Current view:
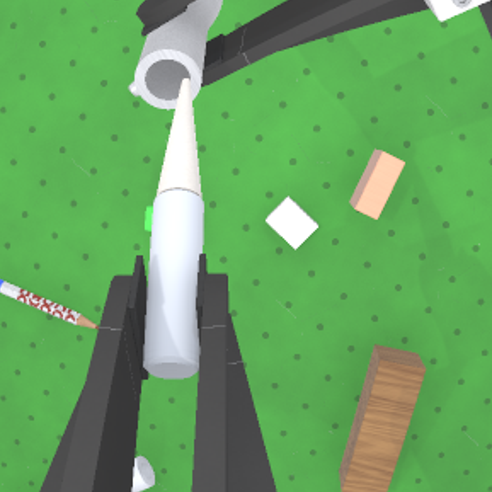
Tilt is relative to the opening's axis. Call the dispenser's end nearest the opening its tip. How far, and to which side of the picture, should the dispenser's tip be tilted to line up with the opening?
4° to the right
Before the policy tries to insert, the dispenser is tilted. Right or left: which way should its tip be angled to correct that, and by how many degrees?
Right, 4 degrees
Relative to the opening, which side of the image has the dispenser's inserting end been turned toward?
Left
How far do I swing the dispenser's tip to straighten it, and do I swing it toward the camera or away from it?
19°, away from the camera
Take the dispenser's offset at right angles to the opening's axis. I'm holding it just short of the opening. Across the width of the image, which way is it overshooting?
To the right.
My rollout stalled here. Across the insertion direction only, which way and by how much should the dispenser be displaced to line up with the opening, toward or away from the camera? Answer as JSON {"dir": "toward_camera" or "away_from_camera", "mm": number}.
{"dir": "away_from_camera", "mm": 1.3}
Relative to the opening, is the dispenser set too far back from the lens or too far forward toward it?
Too far forward toward the lens, 1.3 mm.
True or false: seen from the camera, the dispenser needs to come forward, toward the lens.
False
